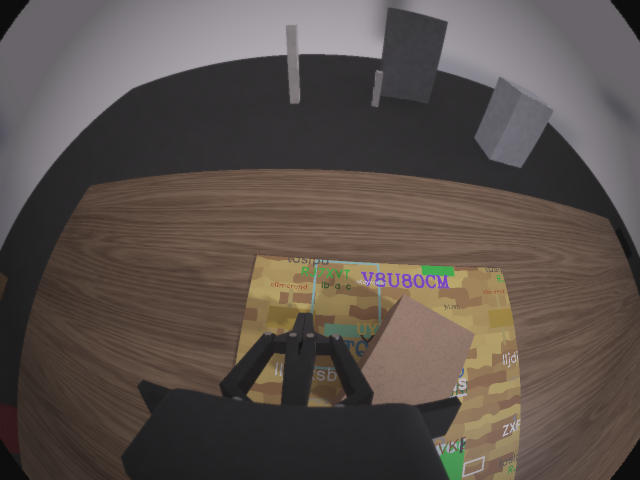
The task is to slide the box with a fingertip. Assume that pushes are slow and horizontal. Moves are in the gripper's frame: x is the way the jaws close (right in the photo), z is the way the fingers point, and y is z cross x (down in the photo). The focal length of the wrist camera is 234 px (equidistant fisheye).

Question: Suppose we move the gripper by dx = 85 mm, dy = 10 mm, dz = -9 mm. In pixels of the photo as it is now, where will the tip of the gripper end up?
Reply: (414, 332)

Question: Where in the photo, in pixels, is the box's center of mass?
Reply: (404, 373)

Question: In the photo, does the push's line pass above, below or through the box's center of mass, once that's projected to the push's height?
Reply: Above it

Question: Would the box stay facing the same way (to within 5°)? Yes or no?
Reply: No
